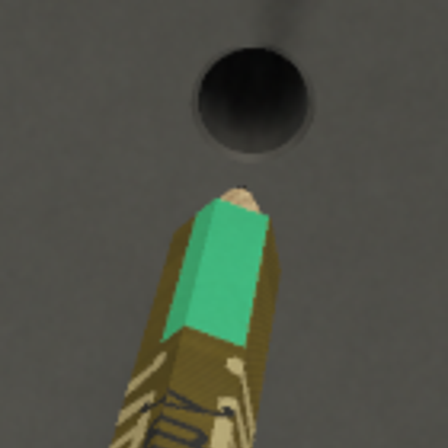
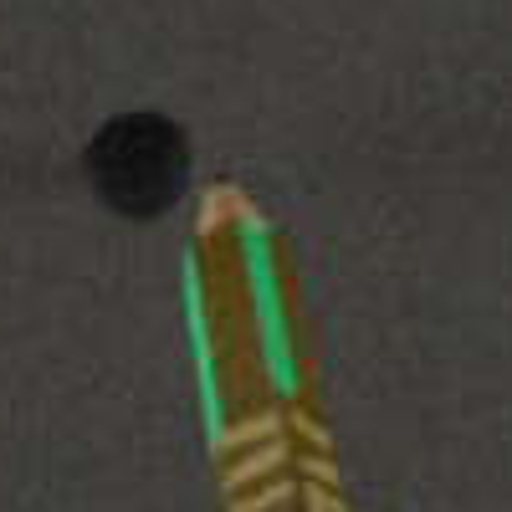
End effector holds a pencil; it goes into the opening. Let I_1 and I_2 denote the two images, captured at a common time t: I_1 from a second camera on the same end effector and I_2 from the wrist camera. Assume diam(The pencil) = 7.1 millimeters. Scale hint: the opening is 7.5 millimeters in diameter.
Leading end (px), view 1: (241, 189)
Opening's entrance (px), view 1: (253, 103)
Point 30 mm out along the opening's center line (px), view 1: (267, 268)
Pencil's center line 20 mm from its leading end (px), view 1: (214, 308)
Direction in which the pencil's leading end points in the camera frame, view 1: [0.09, -0.17, 0.98]
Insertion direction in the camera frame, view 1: [-0.01, -0.16, 0.99]
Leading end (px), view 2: (219, 177)
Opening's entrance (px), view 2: (139, 169)
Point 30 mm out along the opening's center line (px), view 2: (160, 378)
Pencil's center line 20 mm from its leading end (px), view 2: (250, 340)
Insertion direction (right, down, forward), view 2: [-0.01, -0.61, 0.79]
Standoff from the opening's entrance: 3 mm
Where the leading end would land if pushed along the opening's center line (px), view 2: (216, 158)
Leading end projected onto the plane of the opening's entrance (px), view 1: (240, 174)
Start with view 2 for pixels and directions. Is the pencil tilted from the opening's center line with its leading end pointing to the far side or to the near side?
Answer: Near side
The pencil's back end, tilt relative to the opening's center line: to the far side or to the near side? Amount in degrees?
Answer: Far side, 6 deg
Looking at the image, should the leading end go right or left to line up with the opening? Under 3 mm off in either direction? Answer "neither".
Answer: Left
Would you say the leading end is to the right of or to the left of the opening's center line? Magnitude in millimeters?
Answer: Right, 5 mm
